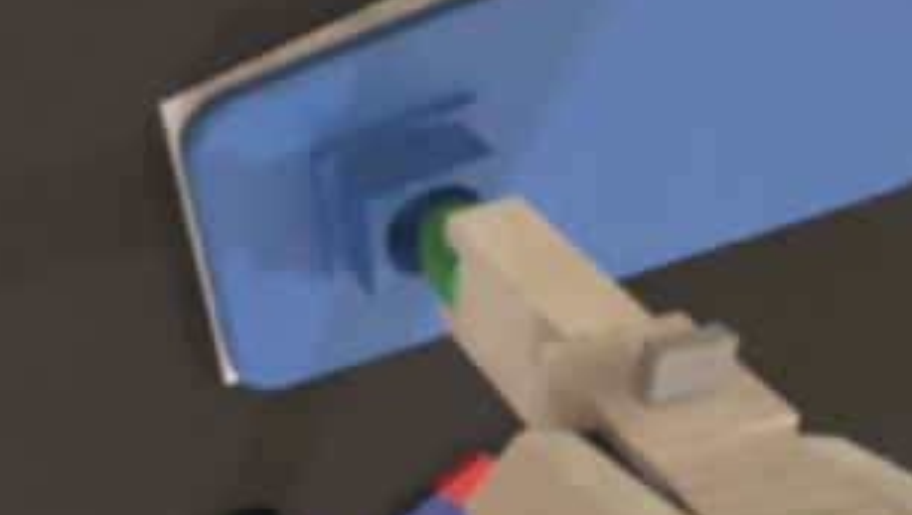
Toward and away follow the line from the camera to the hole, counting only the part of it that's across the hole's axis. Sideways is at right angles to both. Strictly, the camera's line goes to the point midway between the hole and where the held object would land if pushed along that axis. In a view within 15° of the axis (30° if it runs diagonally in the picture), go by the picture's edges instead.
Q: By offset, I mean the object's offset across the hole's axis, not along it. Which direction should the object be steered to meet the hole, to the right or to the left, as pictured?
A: It should be steered to the left.
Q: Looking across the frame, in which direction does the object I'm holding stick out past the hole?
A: To the right.
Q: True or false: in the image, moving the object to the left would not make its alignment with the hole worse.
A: True
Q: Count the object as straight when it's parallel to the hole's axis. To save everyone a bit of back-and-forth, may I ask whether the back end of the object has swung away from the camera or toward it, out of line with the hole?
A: Toward
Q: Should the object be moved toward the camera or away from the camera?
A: away from the camera
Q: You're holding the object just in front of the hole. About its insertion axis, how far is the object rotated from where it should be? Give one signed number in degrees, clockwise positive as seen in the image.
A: +4.7°
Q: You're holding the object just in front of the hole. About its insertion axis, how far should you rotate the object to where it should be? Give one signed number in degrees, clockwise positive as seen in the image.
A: -4.7°
